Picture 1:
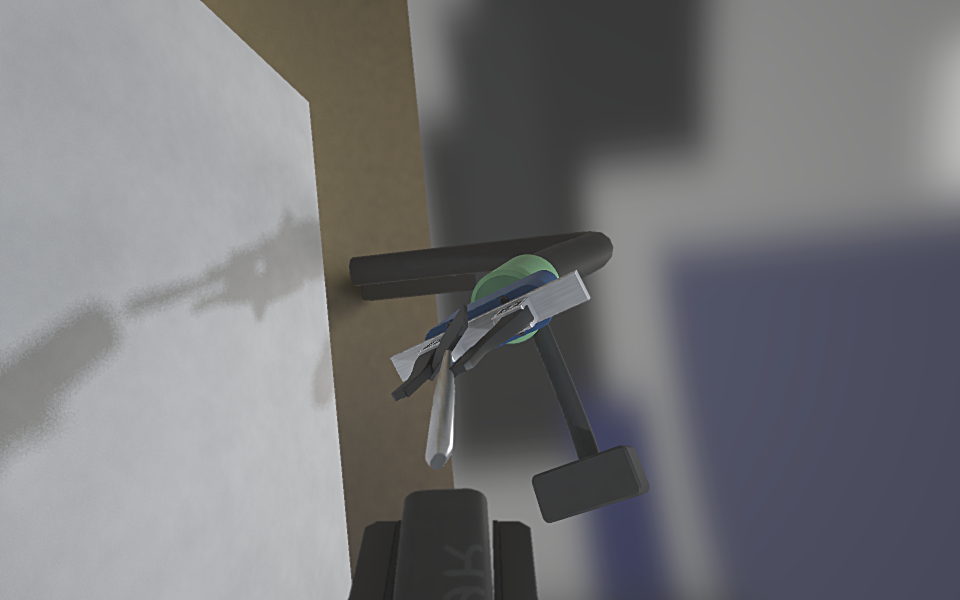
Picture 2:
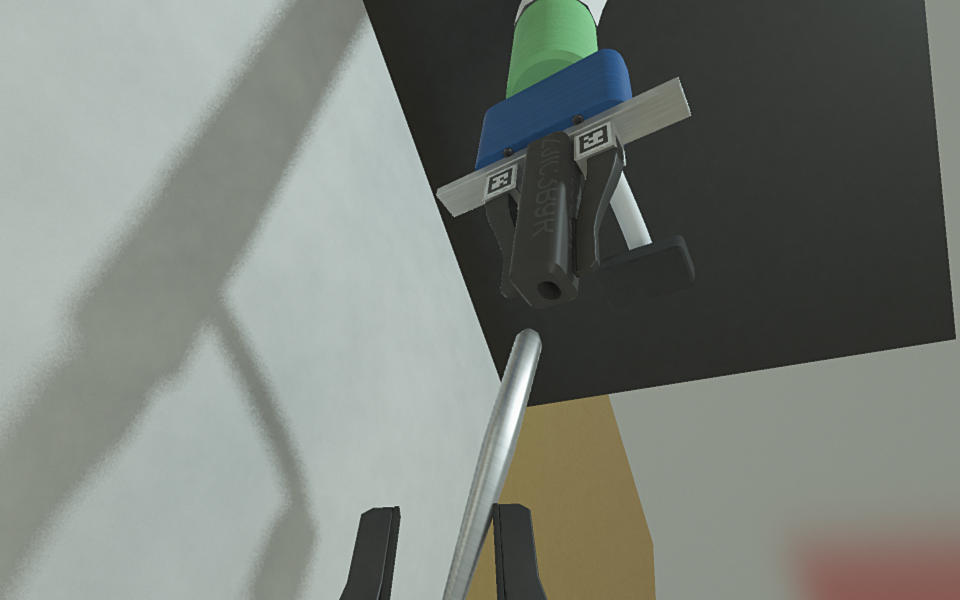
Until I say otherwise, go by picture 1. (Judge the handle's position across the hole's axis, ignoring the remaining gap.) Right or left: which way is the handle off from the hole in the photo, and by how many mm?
Left, 4.6 mm
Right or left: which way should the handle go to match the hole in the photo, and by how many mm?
Right, 4.6 mm
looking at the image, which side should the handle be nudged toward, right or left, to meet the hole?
right
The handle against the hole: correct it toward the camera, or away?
toward the camera
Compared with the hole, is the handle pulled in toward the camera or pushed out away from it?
Pushed out
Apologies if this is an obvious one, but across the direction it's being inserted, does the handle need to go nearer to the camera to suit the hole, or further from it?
nearer
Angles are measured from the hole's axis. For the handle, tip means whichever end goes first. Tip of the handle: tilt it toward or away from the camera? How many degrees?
Away, 15°
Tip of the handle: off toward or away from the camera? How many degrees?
Toward, 15°
